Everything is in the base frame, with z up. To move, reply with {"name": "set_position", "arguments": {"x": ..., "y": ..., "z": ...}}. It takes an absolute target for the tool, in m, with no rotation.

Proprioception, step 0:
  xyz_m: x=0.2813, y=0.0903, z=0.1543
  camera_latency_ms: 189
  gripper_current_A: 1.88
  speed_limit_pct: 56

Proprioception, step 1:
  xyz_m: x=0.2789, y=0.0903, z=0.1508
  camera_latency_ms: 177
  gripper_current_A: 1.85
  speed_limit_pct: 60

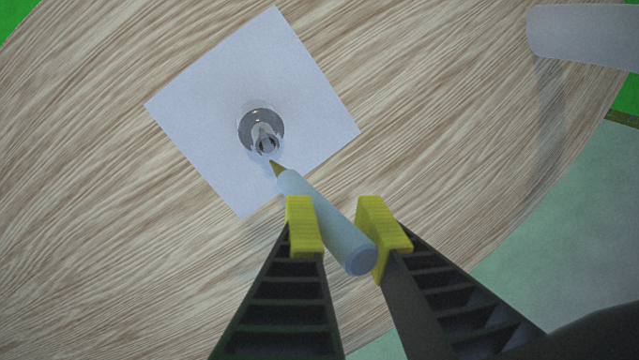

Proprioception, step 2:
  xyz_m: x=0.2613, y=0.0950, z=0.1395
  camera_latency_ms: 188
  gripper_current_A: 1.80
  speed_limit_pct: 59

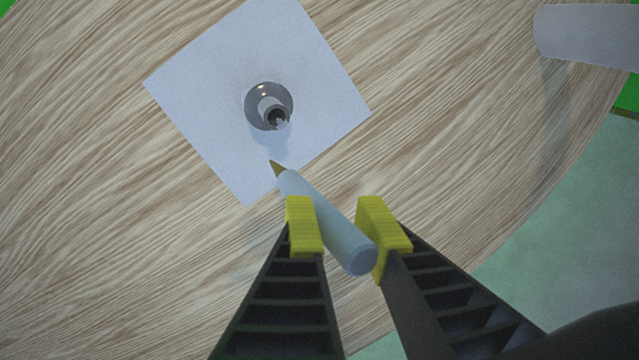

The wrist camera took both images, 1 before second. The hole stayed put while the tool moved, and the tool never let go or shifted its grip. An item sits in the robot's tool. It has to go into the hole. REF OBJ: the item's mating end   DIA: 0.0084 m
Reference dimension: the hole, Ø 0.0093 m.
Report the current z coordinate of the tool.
0.1395

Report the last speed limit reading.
59%

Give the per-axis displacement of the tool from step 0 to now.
x=-0.0200, y=0.0047, z=-0.0148
